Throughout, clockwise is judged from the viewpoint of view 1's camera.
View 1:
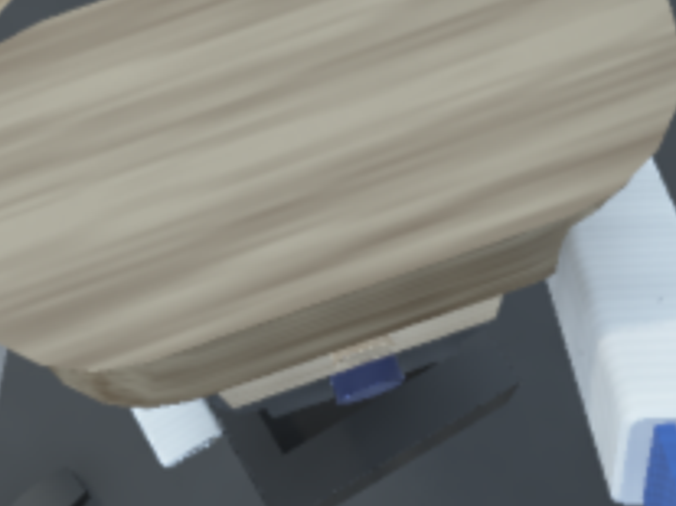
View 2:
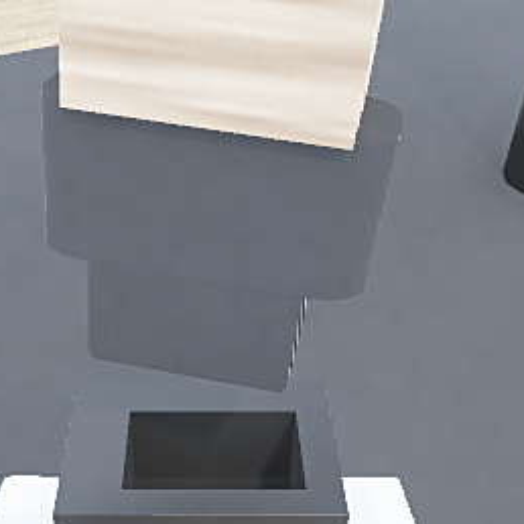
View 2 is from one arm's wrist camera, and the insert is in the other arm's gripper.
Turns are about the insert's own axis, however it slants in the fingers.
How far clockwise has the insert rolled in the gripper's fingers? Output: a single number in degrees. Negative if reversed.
-16

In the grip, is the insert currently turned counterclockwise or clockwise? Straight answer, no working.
counterclockwise

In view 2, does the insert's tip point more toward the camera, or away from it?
away
